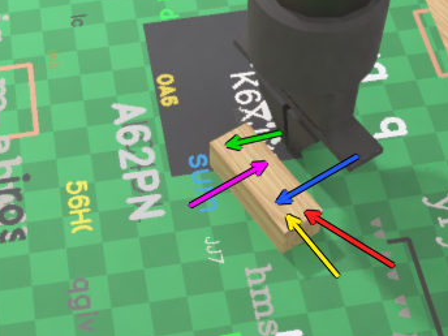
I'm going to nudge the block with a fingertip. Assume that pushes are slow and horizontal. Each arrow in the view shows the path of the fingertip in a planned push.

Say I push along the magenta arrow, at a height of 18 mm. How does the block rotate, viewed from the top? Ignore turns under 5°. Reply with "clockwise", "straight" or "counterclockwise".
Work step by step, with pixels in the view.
The push goes from (191, 205) to (264, 163).
In the view, it goes mostly right.
The center of mass is at (264, 186). Projected to the push's height, it's at (264, 181).
The push's line passes above the center of mass.
Pushing right, above the center of mass, turns it clockwise.
Answer: clockwise
